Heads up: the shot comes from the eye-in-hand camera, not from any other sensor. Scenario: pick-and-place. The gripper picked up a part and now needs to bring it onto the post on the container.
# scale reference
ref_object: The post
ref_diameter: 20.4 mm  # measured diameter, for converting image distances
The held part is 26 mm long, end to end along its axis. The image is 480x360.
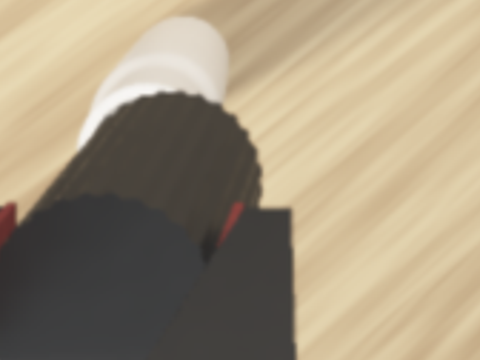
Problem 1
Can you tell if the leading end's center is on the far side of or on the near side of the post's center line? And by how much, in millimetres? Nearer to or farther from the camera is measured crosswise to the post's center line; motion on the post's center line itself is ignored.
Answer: 3.7 mm to the near side
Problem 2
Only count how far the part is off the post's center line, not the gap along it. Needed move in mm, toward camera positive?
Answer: -3.7 mm
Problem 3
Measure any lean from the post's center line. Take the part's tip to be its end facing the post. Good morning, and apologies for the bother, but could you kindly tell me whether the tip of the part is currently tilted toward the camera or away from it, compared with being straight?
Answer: Toward
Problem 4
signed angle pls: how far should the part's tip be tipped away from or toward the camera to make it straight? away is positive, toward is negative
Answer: +14°
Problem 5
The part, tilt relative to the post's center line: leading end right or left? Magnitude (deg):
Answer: 6 degrees right
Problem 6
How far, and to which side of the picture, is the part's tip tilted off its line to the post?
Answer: 6° to the right
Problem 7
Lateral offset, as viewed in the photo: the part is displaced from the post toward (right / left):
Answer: Right
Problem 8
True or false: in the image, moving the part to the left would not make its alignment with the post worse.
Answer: True
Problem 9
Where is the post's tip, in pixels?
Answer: (141, 149)
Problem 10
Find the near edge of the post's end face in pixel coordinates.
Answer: (164, 89)
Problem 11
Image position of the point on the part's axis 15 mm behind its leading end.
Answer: (135, 247)
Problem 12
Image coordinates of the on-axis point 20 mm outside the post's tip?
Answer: (122, 190)
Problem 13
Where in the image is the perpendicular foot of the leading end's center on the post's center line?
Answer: (120, 196)
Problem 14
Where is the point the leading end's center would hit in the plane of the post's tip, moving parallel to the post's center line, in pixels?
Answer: (185, 137)
